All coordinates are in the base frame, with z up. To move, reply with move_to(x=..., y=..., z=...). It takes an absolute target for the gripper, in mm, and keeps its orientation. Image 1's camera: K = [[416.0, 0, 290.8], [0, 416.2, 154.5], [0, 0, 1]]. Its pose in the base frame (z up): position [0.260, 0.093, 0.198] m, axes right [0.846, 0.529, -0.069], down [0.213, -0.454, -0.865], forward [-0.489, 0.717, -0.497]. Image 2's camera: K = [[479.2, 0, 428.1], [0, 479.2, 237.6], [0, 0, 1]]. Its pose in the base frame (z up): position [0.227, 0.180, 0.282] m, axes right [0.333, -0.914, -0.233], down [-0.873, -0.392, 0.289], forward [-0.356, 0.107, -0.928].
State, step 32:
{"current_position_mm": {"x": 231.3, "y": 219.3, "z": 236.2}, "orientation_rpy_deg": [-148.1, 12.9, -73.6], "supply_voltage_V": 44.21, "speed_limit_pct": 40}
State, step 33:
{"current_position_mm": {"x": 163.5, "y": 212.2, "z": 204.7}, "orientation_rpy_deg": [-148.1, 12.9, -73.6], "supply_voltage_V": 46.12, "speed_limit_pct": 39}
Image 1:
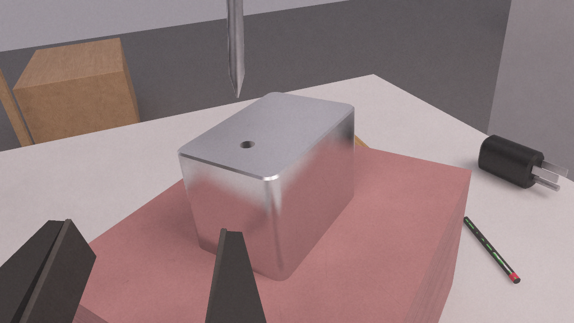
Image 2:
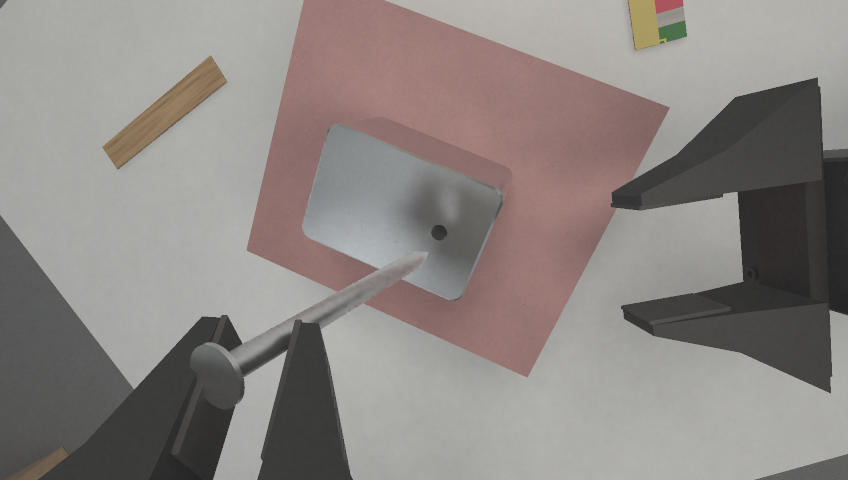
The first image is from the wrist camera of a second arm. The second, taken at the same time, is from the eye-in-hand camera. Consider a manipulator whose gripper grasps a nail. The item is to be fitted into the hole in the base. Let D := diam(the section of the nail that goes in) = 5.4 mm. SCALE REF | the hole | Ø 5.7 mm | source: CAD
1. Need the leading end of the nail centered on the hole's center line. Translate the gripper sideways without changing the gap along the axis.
move_to(x=164.5, y=212.8, z=204.7)
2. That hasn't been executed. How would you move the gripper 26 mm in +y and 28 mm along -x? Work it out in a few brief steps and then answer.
Now at {"x": 163.5, "y": 212.2, "z": 204.7}
Move by {"x": -28.0, "y": 26.0, "z": 0.0}
x: 163.5 - 28.0 = 135.5
y: 212.2 + 26.0 = 238.2
z: 204.7 + 0.0 = 204.7
Final answer: move_to(x=135.5, y=238.2, z=204.7)
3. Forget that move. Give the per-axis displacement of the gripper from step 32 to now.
{"x": -67.8, "y": -7.1, "z": -31.5}
